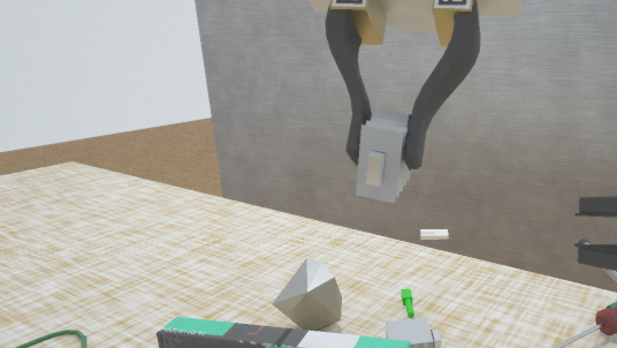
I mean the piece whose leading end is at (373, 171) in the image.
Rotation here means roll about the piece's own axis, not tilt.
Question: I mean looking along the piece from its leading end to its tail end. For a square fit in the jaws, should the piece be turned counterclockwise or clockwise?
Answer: Counterclockwise
